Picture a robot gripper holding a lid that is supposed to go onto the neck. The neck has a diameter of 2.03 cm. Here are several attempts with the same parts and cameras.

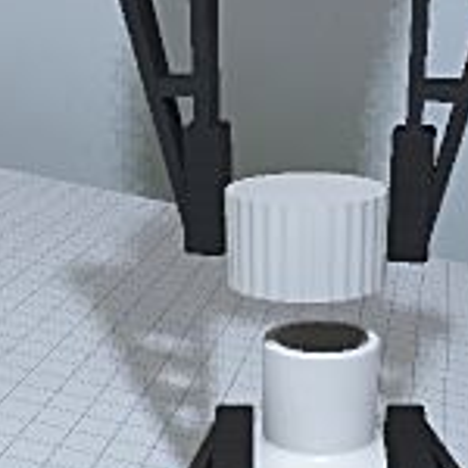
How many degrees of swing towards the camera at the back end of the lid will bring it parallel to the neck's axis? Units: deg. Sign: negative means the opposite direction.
0

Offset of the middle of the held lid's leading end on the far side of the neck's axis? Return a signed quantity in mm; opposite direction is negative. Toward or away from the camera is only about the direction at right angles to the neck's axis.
-0.7

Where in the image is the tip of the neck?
x=321, y=337

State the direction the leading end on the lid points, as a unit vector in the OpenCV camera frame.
[0.01, 0.91, 0.41]

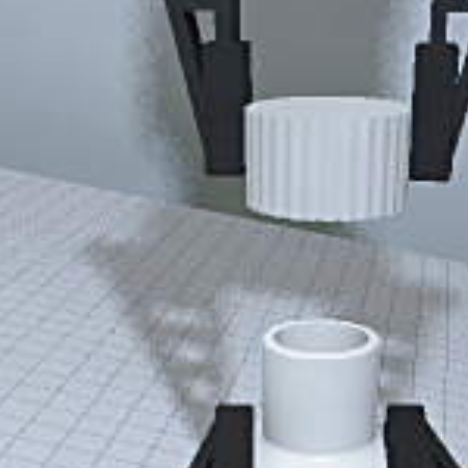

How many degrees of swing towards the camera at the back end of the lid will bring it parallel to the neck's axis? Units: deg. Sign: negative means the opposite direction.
0

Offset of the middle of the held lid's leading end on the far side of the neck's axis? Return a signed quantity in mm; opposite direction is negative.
2.5

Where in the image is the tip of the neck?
x=321, y=337

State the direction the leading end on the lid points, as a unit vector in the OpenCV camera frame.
[0.00, 0.91, 0.42]

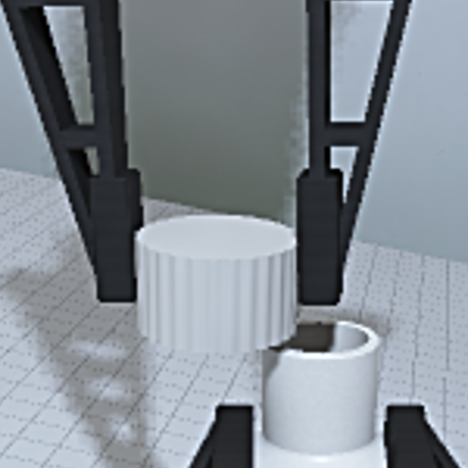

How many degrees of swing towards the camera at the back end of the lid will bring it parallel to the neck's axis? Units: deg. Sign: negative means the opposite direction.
-2

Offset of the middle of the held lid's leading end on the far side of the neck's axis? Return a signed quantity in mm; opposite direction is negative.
-3.7

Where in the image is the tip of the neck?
x=321, y=337

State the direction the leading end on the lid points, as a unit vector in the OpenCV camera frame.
[-0.03, 0.89, 0.45]

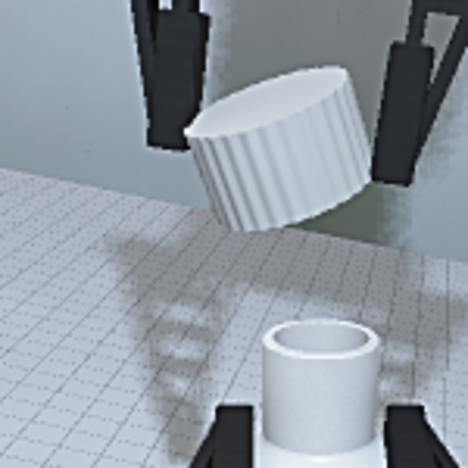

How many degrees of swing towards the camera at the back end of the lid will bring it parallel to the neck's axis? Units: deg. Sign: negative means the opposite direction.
-7

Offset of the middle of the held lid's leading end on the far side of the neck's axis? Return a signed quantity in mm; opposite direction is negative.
-3.1

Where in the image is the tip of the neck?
x=321, y=337

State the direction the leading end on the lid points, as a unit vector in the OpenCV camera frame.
[0.32, 0.81, 0.50]

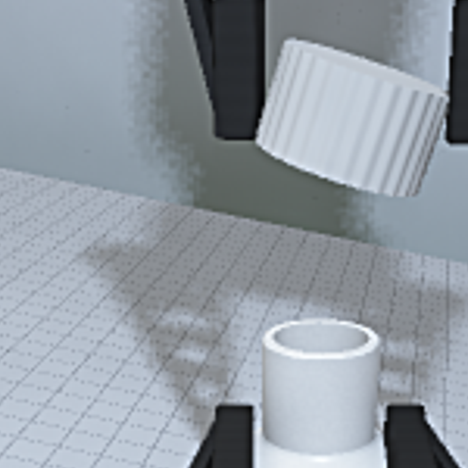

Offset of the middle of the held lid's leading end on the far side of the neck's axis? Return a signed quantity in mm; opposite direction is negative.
-6.4

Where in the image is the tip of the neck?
x=321, y=337

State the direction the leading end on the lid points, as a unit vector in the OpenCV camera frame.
[-0.29, 0.87, 0.41]

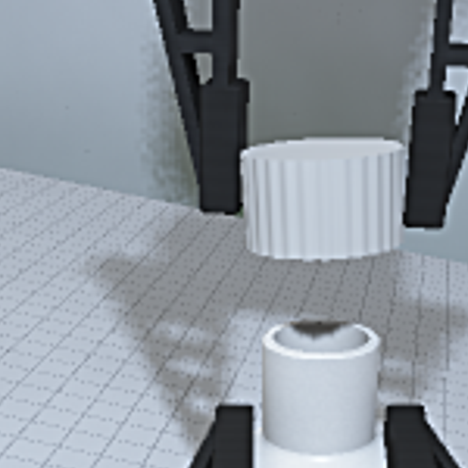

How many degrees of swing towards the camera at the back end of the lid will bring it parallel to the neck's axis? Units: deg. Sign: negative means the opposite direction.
2

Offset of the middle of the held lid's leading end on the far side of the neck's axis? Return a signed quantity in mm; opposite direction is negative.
2.0

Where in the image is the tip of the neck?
x=321, y=337

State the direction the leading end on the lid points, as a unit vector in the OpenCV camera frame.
[0.05, 0.92, 0.38]
